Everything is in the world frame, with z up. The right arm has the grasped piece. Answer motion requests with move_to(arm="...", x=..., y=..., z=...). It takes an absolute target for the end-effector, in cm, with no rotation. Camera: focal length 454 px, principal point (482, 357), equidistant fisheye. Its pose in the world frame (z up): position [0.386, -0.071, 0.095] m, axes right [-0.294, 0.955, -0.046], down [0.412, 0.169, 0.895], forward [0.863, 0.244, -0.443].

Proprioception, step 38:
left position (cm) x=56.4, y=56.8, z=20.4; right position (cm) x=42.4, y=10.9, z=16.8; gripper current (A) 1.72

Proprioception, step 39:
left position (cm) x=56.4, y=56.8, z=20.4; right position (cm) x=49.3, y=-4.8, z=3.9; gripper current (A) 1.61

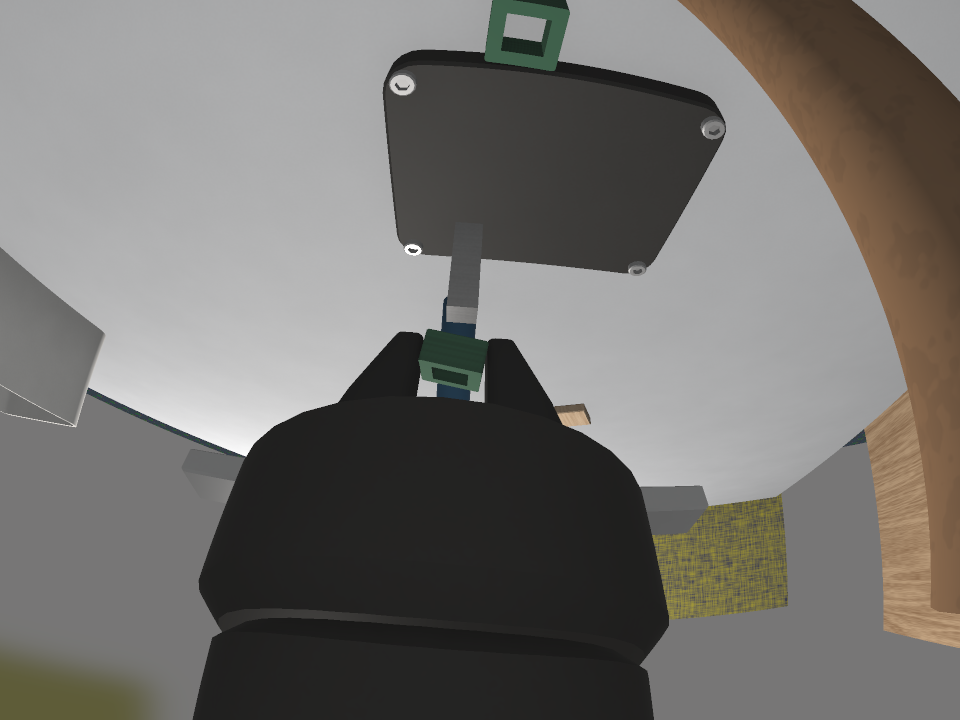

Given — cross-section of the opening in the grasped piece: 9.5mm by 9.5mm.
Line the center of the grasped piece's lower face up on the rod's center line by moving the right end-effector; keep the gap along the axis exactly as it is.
move_to(arm="right", x=49.4, y=-4.7, z=3.9)

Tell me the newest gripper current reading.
1.61 A

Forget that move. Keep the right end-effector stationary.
move_to(arm="right", x=49.3, y=-4.8, z=3.9)

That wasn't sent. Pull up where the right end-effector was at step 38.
x=42.4, y=10.9, z=16.8
